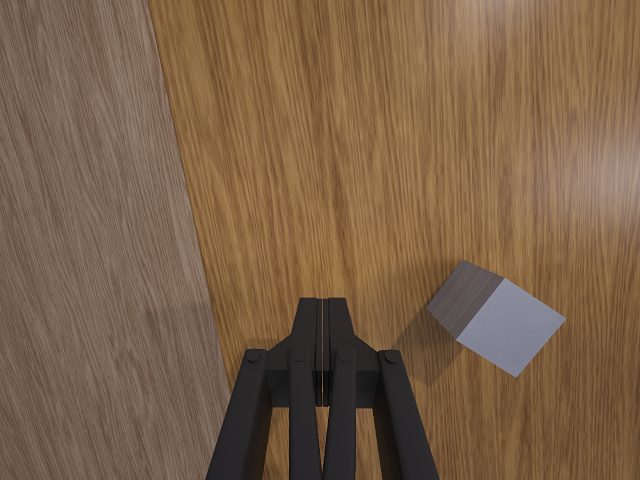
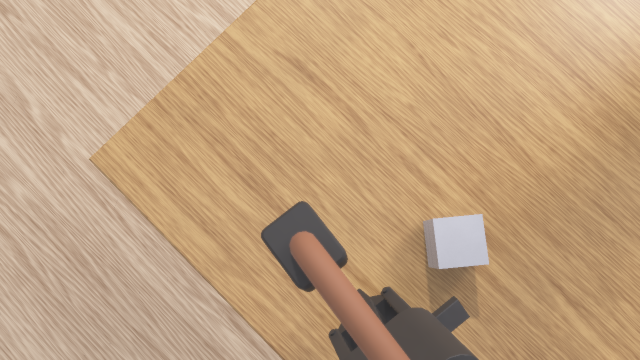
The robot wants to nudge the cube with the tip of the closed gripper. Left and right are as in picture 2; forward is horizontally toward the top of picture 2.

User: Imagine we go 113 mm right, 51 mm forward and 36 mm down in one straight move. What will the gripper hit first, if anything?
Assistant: The cube
